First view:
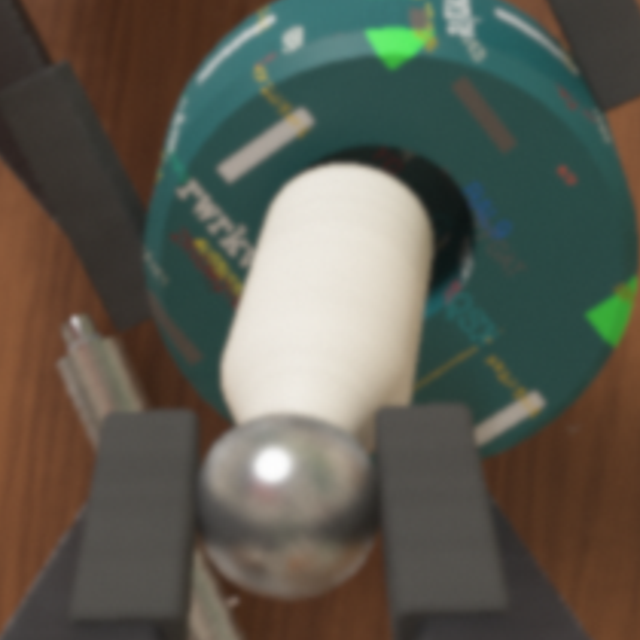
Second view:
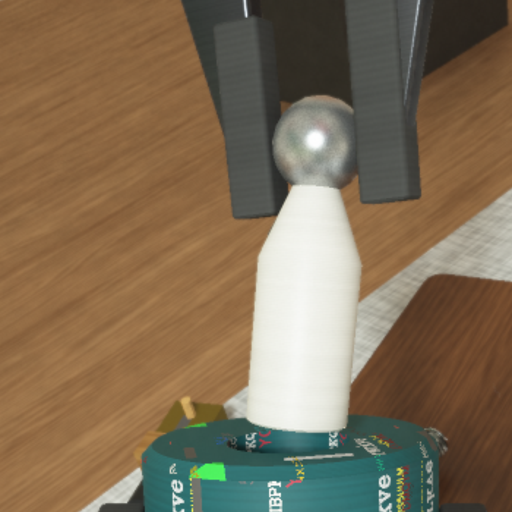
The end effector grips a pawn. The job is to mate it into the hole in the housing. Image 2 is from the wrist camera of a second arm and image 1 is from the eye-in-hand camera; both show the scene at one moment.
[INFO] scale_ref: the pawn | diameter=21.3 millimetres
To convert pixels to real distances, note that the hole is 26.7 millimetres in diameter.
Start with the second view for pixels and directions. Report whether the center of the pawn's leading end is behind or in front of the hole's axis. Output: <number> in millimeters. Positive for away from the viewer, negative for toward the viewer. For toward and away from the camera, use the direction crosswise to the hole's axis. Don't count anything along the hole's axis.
-3.4

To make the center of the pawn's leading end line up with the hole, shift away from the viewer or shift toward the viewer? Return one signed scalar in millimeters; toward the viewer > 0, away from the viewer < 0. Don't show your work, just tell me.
-3.4

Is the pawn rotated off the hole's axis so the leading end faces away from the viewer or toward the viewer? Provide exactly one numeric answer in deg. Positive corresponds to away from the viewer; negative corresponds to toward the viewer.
0

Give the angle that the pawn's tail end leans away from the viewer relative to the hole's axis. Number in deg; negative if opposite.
0

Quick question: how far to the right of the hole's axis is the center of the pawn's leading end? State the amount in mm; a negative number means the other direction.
1.8

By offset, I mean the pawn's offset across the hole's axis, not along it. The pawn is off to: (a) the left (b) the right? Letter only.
b

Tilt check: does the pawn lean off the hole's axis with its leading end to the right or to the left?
left

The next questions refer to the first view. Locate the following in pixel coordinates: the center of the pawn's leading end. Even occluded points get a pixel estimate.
(348, 238)

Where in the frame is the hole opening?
(373, 240)

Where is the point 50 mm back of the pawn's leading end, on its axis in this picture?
(296, 467)

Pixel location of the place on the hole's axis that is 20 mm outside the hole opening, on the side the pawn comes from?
(374, 310)

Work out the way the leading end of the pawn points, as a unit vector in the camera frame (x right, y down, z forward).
[0.14, -0.49, 0.86]

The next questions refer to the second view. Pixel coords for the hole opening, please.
(288, 440)

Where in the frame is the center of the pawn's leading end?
(296, 423)

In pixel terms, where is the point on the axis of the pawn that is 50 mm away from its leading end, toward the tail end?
(316, 179)

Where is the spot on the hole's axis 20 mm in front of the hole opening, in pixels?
(284, 347)

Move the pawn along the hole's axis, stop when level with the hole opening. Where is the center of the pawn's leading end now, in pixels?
(297, 443)

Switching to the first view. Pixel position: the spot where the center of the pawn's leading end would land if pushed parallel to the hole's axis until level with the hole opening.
(348, 225)
